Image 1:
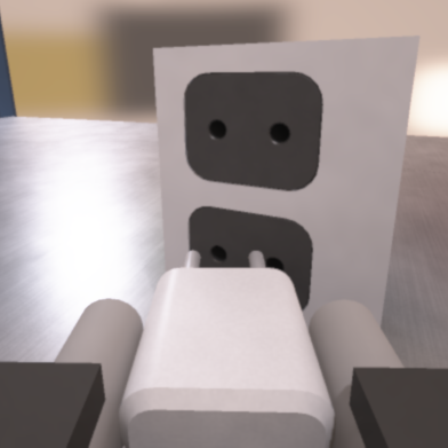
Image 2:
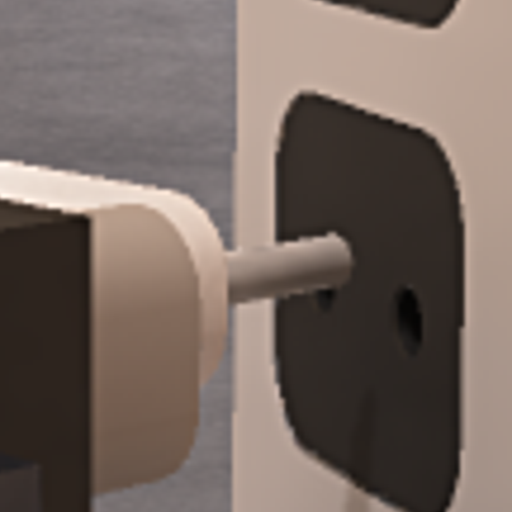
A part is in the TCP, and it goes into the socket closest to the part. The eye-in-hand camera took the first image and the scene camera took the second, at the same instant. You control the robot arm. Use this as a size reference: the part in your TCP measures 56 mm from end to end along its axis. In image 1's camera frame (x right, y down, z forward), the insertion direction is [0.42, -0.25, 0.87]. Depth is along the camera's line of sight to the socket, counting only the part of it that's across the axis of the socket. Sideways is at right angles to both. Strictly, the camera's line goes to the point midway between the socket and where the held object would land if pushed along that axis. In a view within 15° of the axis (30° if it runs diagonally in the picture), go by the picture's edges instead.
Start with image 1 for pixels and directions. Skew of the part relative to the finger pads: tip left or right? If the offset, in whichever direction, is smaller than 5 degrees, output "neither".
neither
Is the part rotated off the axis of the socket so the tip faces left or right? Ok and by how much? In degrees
Left, 19.3 degrees
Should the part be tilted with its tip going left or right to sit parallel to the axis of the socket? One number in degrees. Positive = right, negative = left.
19.3
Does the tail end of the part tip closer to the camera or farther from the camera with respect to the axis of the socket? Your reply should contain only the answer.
Closer
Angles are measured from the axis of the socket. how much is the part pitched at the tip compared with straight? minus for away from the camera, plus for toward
-12.7°
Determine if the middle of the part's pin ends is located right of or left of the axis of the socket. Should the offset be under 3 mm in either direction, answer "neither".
Left
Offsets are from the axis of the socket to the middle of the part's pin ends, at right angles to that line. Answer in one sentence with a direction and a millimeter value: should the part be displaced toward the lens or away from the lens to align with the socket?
It should be displaced 1.9 mm away from the lens.
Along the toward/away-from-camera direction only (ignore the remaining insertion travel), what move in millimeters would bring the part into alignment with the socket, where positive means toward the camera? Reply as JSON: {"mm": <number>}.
{"mm": -1.9}
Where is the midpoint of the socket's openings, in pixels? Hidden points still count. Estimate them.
(245, 260)
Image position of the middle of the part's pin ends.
(224, 256)
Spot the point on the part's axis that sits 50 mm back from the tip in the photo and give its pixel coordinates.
(225, 406)
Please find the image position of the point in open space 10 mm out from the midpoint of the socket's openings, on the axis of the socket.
(234, 276)
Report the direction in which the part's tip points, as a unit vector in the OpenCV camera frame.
[0.04, -0.27, 0.96]
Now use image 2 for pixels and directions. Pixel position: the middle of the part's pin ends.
(259, 245)
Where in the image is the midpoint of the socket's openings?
(362, 300)
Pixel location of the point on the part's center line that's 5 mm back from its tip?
(218, 251)
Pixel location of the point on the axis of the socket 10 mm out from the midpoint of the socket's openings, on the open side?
(254, 307)
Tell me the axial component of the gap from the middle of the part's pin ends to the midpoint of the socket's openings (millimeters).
8.0 mm
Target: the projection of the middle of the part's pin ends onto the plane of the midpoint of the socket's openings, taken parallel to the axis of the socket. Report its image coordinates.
(345, 240)
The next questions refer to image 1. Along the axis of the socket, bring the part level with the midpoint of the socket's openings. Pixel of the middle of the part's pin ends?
(234, 244)
